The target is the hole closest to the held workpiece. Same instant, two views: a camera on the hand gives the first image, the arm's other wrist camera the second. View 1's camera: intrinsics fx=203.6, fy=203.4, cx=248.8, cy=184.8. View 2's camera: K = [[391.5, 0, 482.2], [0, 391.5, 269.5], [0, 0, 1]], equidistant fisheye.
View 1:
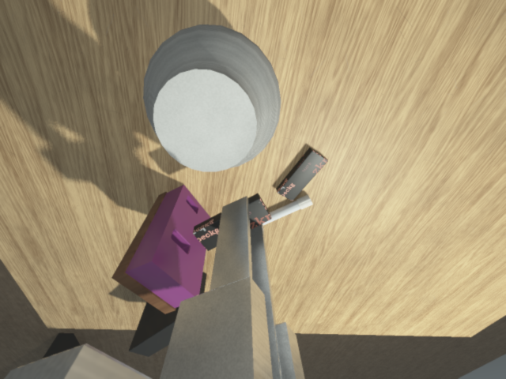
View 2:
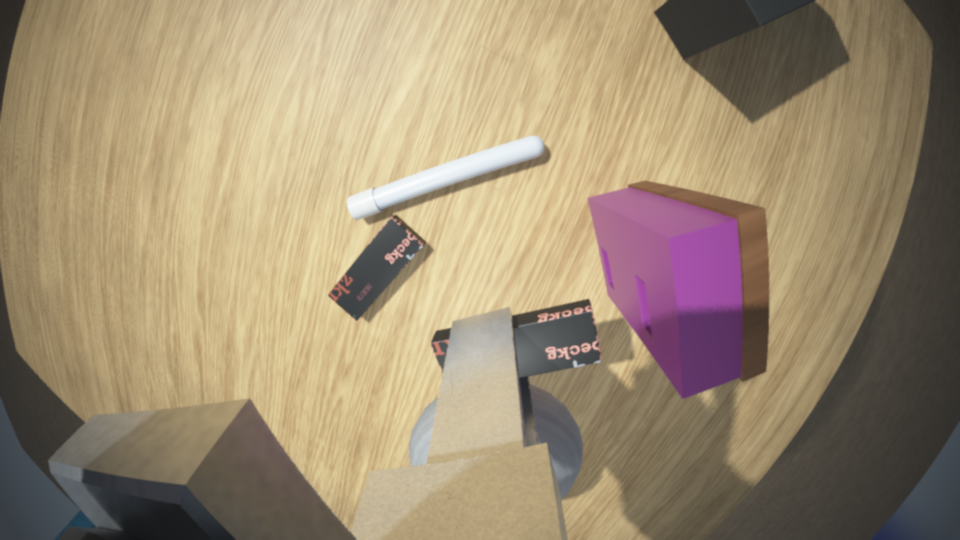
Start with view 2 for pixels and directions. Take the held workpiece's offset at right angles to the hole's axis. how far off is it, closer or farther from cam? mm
closer, 6.1 mm
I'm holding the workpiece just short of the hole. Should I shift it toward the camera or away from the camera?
I should shift it away from the camera.
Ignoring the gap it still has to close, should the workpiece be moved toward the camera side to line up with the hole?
No
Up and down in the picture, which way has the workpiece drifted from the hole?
Down
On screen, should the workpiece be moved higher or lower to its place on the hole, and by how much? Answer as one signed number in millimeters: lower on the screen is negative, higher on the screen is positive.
+3.2 mm
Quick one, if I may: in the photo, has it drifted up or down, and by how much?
Down, 3.2 mm
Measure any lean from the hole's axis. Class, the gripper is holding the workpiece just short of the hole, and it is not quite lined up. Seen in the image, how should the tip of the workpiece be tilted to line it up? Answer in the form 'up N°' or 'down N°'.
up 3°
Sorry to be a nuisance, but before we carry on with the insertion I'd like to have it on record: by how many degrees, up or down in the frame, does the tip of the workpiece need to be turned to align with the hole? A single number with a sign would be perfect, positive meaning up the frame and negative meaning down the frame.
+3°
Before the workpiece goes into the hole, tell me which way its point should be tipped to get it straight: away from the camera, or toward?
Away
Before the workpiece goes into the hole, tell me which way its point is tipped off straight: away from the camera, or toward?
Toward
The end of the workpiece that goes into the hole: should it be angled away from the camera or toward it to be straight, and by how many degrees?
Away from the camera, 6°
